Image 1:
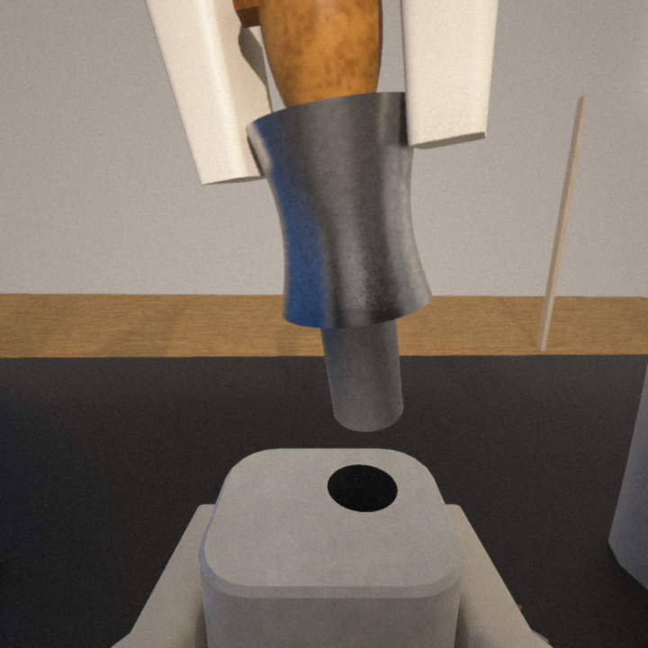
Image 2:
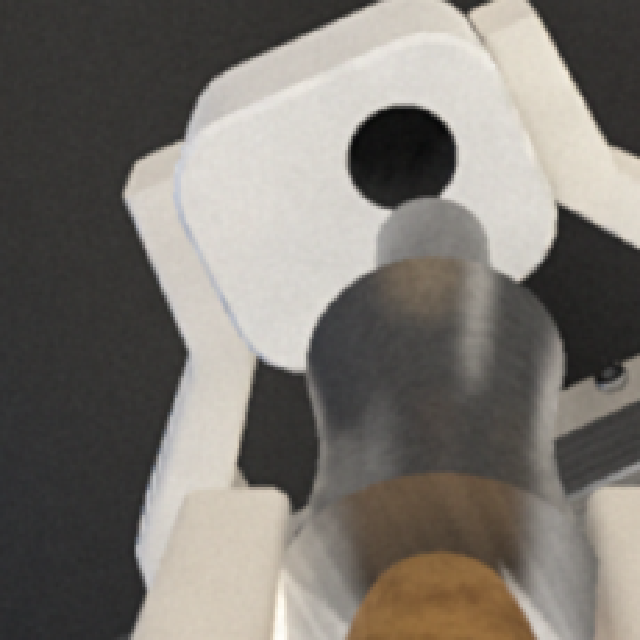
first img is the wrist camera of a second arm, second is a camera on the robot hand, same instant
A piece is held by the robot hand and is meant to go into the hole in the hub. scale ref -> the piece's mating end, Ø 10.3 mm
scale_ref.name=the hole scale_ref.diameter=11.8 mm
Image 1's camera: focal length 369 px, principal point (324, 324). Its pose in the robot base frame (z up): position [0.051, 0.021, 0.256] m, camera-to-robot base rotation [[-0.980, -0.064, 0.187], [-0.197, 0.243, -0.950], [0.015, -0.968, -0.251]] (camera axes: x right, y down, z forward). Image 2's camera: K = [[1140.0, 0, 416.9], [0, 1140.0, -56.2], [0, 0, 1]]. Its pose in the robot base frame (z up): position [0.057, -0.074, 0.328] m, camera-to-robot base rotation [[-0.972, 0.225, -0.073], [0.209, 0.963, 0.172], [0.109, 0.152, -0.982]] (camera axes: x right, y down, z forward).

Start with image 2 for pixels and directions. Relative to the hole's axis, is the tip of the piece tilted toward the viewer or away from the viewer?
Toward

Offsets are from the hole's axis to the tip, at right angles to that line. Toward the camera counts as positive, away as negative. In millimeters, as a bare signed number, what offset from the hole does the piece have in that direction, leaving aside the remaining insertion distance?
-3

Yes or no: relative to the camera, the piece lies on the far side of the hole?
Yes

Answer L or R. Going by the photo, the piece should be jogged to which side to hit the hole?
L

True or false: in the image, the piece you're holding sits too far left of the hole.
False

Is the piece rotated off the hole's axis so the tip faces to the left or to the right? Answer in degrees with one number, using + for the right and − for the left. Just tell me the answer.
+7
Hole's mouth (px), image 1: (362, 486)
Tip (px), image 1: (368, 411)
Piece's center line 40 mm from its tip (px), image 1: (331, 109)
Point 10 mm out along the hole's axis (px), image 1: (363, 433)
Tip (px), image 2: (432, 244)
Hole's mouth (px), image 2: (402, 158)
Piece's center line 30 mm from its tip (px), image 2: (437, 492)
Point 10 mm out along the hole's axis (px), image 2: (411, 193)
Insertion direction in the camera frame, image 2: [-0.10, -0.16, 0.98]
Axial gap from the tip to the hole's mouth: 0.016 m
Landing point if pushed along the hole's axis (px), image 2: (415, 182)
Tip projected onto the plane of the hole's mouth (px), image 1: (365, 499)

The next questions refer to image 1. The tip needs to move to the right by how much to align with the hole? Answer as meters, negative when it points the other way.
-0.001

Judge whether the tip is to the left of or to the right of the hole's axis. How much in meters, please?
Right, 0.001 m

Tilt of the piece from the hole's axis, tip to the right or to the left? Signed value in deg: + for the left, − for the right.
-8

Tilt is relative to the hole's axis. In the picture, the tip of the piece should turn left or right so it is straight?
left
